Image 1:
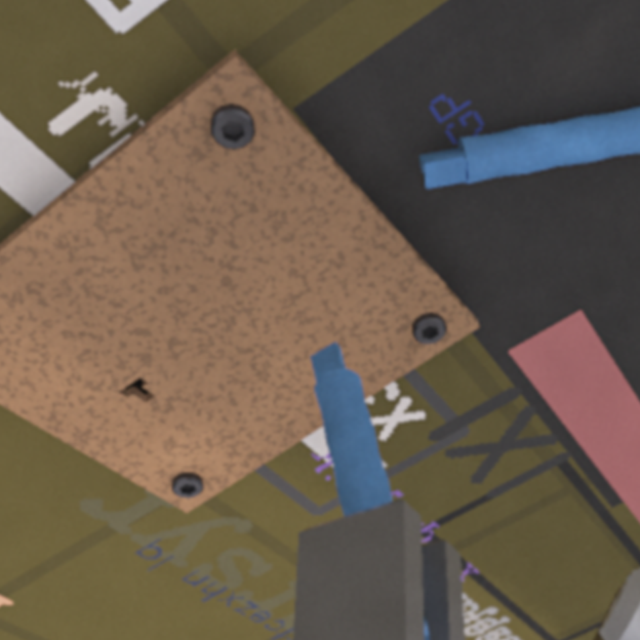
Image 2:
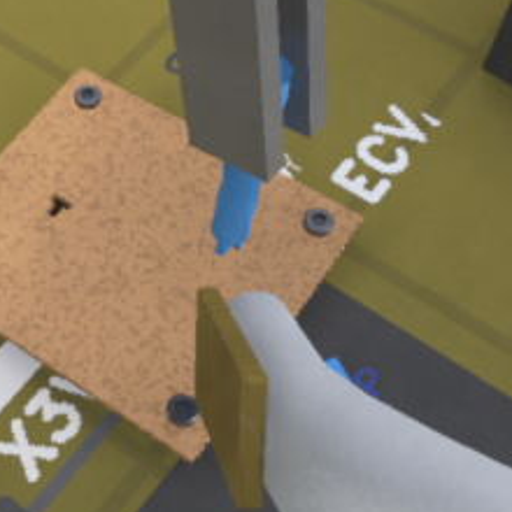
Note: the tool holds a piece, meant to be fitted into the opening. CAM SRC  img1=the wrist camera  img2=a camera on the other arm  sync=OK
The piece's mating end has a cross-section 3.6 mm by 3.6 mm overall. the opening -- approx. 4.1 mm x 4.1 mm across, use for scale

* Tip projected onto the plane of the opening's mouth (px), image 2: (215, 301)
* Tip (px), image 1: (330, 357)
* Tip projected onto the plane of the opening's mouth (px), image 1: (312, 269)
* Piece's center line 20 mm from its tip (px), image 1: (361, 480)
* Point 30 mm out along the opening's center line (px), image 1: (144, 564)
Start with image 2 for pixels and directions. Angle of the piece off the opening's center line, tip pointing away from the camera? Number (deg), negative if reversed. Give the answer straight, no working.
1
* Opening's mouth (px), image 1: (140, 392)
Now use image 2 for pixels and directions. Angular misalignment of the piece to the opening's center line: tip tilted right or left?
Left
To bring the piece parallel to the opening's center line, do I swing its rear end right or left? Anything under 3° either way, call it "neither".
neither
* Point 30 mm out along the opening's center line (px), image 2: (48, 96)
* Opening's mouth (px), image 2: (57, 206)
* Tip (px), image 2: (225, 247)
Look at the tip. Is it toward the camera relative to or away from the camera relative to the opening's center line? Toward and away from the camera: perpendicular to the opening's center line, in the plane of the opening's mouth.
Toward
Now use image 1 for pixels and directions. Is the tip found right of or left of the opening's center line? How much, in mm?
Right, 24.6 mm
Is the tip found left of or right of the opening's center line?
Right
